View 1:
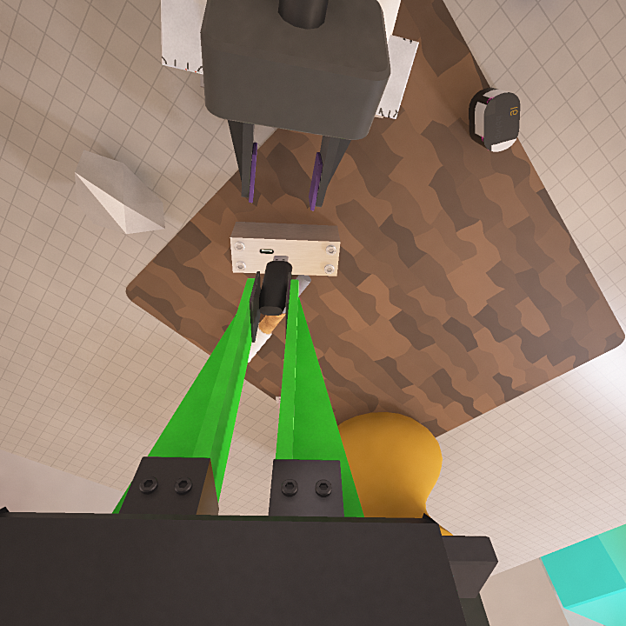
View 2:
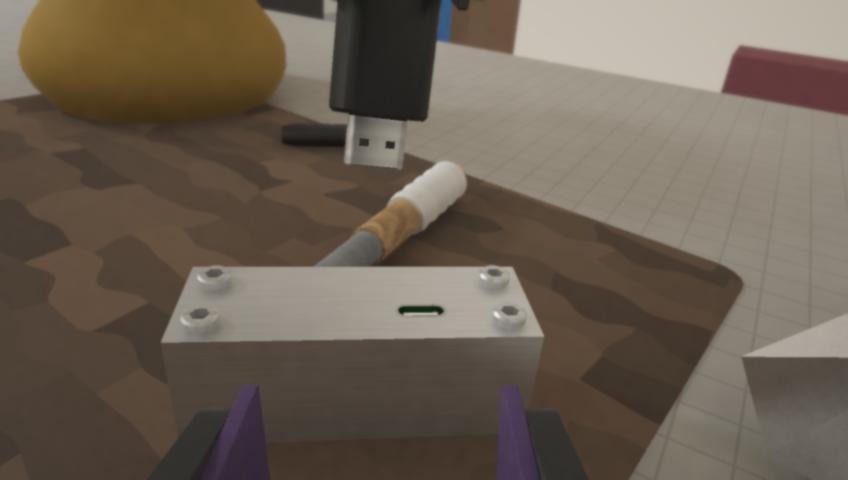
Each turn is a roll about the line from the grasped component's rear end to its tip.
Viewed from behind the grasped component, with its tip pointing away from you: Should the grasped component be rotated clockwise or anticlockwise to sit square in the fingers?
Clockwise
